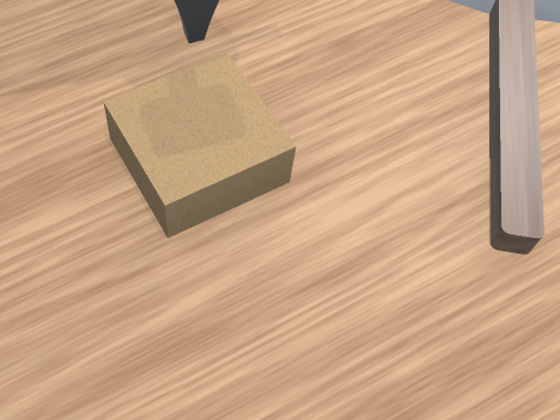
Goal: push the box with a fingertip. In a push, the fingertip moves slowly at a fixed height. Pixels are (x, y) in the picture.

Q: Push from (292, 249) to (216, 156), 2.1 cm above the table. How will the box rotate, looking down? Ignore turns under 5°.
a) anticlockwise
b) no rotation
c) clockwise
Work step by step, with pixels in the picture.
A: In the picture, it goes mostly up.
The center of mass is at (197, 142). Projected to the push's height, it's at (197, 135).
The push's line passes through the center of mass.
Pushing up, through the center of mass, slides it with almost no turn.
Answer: b
